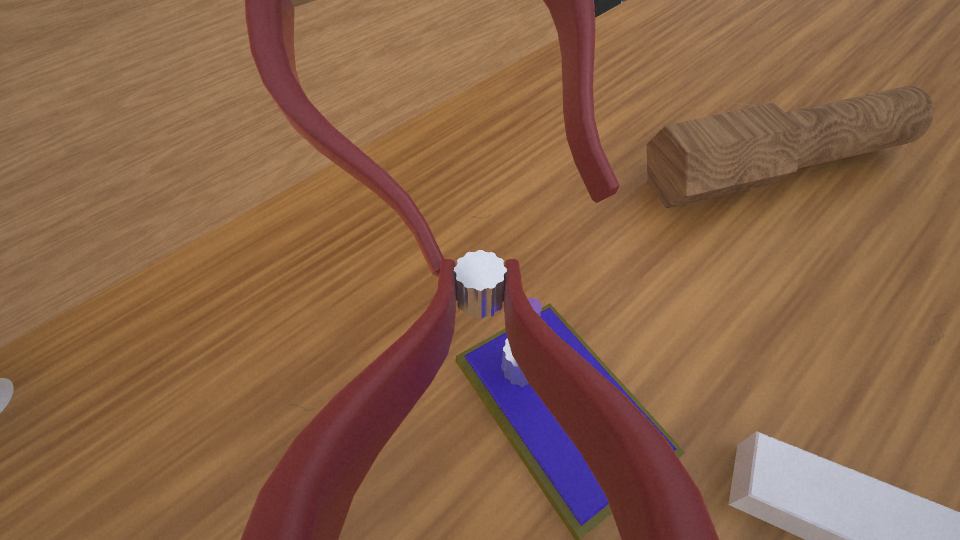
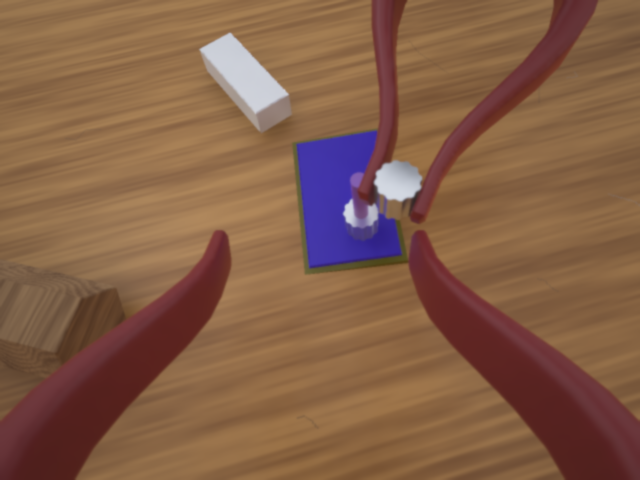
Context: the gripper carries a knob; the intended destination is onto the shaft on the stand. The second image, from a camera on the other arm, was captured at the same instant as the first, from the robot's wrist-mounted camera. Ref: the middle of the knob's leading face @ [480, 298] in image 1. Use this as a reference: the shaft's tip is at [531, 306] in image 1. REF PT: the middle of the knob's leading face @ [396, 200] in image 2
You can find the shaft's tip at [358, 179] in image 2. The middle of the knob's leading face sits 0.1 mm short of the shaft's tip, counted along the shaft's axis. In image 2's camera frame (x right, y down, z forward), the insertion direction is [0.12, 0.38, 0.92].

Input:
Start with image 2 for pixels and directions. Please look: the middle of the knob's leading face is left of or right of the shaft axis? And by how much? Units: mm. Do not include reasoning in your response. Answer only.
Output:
Right, 14.0 mm
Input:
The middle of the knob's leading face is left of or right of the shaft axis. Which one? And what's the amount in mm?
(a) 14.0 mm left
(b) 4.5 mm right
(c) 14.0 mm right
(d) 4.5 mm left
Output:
c
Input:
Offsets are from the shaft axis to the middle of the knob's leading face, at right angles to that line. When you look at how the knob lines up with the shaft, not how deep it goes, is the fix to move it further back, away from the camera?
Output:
Yes
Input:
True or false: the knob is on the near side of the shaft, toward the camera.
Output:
True
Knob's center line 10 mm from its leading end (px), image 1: [480, 279]
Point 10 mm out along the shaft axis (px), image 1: [534, 287]
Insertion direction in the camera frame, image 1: [0.00, 0.64, 0.77]
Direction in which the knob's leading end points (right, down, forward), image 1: [0.00, 0.64, 0.77]
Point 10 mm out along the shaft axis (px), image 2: [357, 165]
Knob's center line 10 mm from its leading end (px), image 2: [397, 187]
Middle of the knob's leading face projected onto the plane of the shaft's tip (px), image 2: [395, 200]
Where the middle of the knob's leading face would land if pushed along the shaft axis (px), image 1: [480, 298]
